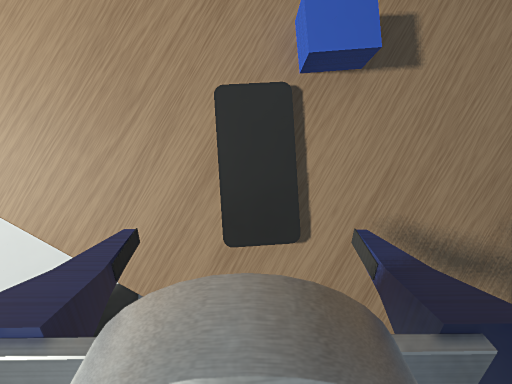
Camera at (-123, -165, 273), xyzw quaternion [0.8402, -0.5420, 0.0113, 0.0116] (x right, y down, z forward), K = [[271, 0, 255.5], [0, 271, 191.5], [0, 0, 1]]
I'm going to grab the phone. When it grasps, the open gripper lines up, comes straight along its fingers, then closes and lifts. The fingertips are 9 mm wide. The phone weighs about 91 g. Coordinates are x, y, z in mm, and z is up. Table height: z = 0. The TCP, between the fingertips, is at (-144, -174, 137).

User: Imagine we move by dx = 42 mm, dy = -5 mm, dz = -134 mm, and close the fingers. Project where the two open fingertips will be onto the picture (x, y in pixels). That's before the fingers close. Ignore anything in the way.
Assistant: (215, 175) and (322, 176)

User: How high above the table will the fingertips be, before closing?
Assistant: 4 mm

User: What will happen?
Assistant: It's held firmly, and lifts cleanly.

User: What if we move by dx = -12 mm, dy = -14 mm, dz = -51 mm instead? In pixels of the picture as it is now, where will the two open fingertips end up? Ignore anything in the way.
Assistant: (180, 246) and (334, 246)

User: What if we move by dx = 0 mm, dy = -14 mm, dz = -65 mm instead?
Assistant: (191, 228) and (335, 228)

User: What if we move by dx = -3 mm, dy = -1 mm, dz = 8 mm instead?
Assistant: (131, 245) and (359, 245)

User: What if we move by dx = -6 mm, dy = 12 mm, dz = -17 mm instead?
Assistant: (127, 231) and (318, 231)

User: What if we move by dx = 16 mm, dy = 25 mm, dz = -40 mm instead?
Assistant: (138, 186) and (304, 187)

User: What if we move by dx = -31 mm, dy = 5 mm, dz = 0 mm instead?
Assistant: (103, 287) and (318, 287)

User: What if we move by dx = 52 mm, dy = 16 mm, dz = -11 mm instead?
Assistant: (159, 131) and (356, 133)
